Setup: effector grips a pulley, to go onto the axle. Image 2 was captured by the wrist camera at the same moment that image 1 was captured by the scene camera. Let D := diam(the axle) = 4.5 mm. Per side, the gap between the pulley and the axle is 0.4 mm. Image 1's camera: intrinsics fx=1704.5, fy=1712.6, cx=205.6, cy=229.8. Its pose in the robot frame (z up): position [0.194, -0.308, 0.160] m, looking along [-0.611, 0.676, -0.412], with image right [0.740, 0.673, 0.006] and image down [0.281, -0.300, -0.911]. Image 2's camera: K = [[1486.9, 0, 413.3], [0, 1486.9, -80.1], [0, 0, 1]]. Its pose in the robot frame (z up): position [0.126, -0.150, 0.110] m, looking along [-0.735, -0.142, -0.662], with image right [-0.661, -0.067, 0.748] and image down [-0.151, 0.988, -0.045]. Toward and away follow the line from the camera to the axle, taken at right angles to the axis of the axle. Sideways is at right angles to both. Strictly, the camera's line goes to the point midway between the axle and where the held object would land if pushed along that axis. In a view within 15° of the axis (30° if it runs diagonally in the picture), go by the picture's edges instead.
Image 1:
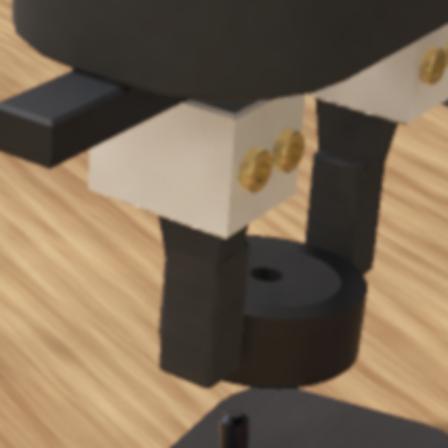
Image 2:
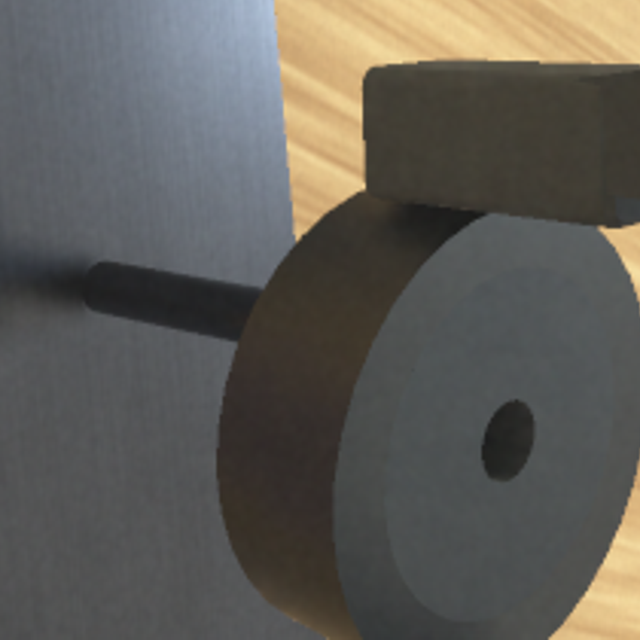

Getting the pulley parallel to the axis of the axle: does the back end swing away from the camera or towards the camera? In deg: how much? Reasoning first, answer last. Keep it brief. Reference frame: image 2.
Leading end at (383, 394)
10 mm back along its center line: (489, 434)
If it were straight, that would be at (495, 420)
The difference has a component of 2.1 px towards the camera
At about 9.22 px/mm, that's 2.1 / 9.22 = 0.2 mm
Its back end leans asin(0.2 / 10) = 1° that way, so its leading end points away from the camera
Answer: away, 1°
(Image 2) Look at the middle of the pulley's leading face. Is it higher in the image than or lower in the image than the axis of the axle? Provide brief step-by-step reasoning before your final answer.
Leading end at (383, 394), axle at (292, 323)
Gap along the axis ≈ 11.3 mm
Pushed straight on, it lands at (274, 370)
Its miss has a component of 49.3 px down in the image
Scale that way ≈ 13.73 px/mm
Offset = 49.3 / 13.73 = 3.6 mm
Answer: lower
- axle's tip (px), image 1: (234, 412)
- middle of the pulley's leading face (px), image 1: (258, 344)
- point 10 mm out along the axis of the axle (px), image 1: (235, 355)
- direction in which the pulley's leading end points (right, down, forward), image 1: [-0.09, 0.92, 0.38]
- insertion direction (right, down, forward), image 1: [-0.01, 0.91, 0.41]
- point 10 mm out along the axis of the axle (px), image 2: (388, 342)
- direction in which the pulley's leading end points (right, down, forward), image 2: [-0.71, -0.03, 0.70]
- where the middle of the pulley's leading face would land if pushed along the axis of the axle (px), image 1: (256, 408)
